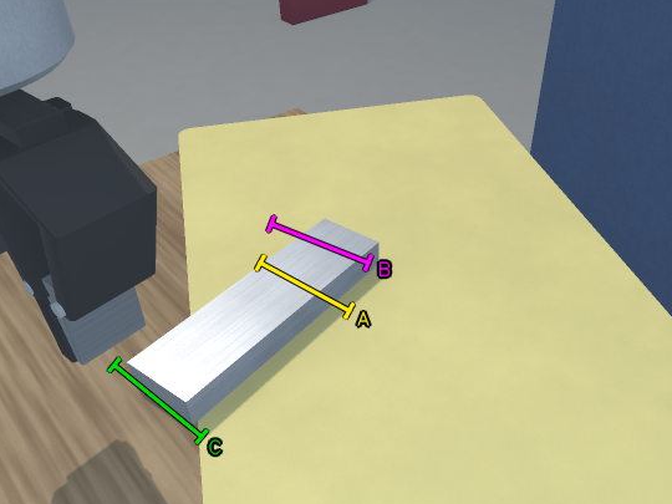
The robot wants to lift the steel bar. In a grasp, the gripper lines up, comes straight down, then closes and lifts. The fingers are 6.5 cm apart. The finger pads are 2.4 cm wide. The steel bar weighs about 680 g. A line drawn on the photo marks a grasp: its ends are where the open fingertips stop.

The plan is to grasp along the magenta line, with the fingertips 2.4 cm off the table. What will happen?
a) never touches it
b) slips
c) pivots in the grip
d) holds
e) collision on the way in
a
